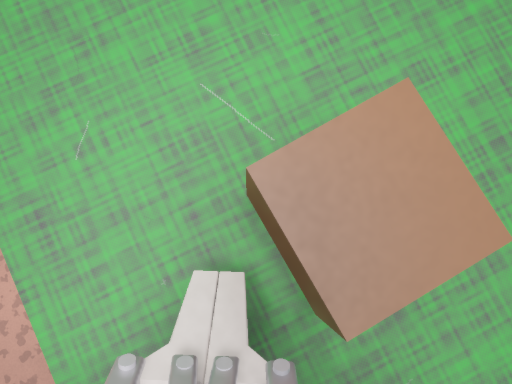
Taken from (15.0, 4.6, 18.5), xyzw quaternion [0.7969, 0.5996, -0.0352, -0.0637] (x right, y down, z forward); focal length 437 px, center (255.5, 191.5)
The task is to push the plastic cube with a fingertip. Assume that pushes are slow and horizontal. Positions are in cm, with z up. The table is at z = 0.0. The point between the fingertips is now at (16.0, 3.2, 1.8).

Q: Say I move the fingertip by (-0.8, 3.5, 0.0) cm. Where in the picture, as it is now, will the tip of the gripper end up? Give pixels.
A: (301, 243)

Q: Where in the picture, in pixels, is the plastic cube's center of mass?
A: (355, 212)

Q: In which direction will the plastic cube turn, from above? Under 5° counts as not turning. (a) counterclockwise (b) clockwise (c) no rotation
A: c

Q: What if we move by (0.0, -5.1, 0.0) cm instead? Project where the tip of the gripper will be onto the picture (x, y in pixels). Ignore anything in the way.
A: (85, 330)
